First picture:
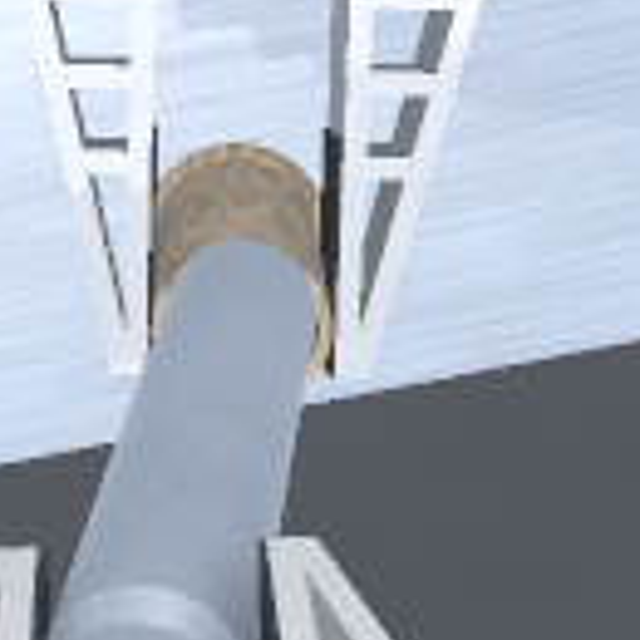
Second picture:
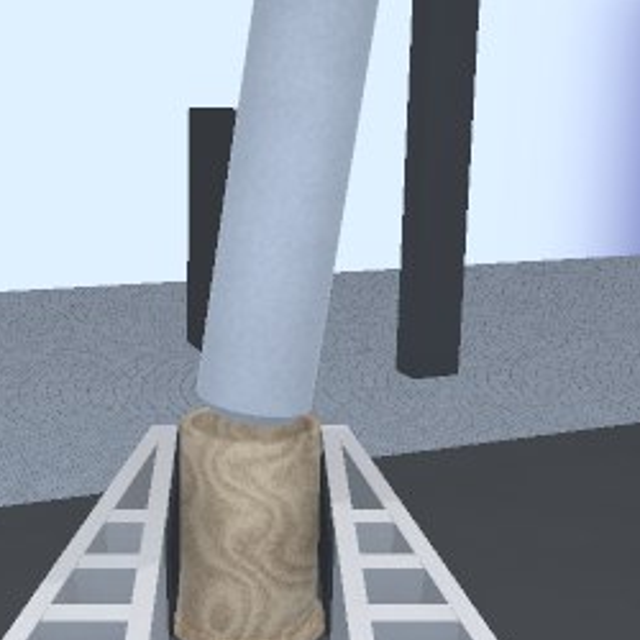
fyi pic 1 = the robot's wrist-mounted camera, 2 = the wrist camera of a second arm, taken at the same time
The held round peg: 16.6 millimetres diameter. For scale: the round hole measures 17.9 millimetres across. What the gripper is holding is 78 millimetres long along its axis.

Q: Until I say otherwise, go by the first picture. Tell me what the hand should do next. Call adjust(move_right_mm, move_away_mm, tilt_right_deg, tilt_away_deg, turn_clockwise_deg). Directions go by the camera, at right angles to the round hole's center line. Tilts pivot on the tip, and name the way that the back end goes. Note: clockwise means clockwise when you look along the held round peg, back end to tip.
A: adjust(-0.5, 5.2, 7, 2, 0)
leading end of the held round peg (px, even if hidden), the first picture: (244, 301)
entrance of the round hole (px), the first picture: (241, 331)
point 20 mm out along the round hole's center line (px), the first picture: (246, 411)
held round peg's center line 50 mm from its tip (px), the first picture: (187, 518)
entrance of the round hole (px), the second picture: (251, 422)
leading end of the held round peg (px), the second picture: (251, 411)
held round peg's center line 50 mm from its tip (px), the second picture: (307, 58)
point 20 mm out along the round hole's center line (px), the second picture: (254, 289)
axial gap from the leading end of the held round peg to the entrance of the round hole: 3.2 mm
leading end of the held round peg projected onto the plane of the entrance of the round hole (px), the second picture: (251, 432)
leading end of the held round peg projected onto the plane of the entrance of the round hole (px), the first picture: (243, 290)
